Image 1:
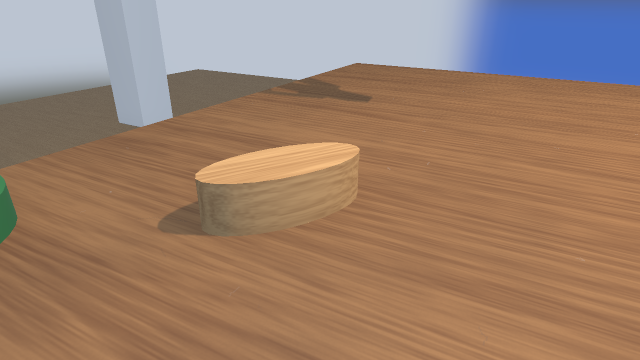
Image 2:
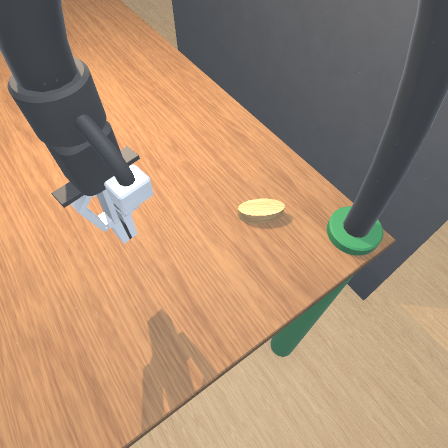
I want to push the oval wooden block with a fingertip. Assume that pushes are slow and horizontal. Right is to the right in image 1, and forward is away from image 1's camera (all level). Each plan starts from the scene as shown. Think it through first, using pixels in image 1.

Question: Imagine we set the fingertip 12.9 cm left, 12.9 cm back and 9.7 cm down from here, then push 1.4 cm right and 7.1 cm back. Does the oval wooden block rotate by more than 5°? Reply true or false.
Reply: Center of mass: (285, 184)
Path: (287, 145) to (307, 198)
Looking along the push, its line passes 0.8 cm left of the center of mass.
Pushing on the left turns it clockwise.
Answer: true

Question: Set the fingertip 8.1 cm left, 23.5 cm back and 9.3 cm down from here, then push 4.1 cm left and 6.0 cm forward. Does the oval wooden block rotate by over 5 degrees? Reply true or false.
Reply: Center of mass: (285, 184)
Path: (401, 232) to (294, 167)
Looking along the push, its line passes 0.9 cm right of the center of mass.
Pushing on the right turns it counterclockwise.
Answer: true
